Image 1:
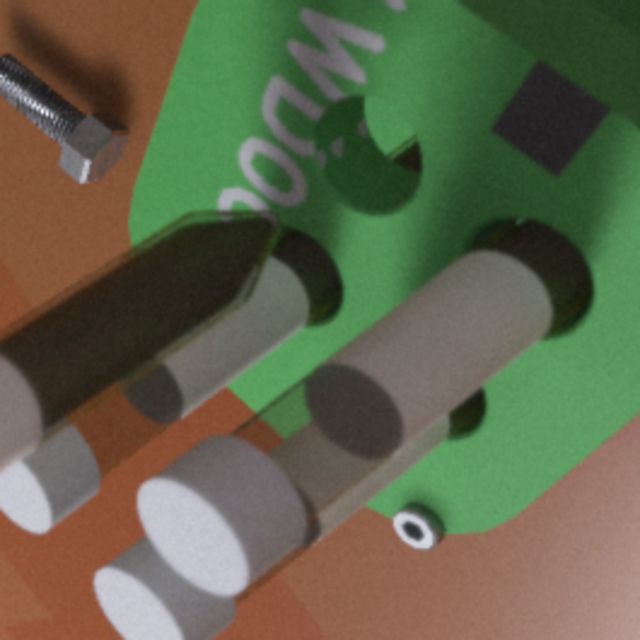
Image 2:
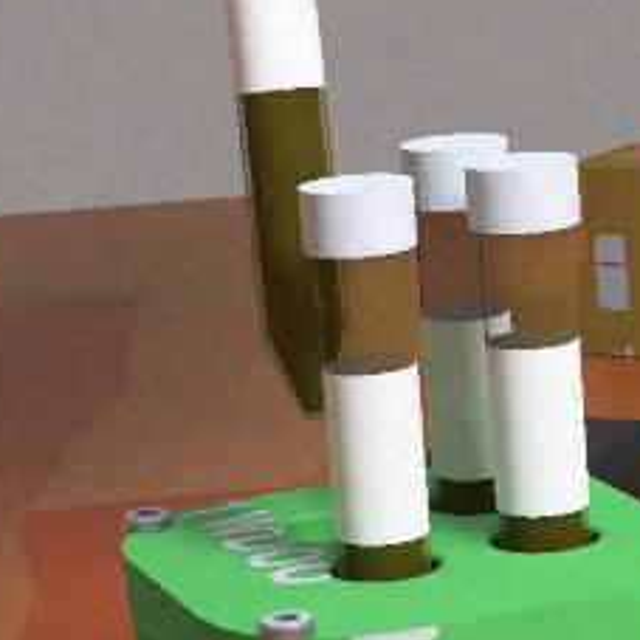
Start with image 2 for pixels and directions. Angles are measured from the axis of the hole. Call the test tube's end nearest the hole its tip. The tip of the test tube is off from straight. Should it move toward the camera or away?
away

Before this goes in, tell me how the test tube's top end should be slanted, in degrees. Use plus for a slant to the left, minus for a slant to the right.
-2°

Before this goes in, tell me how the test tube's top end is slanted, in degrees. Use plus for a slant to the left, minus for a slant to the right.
+2°
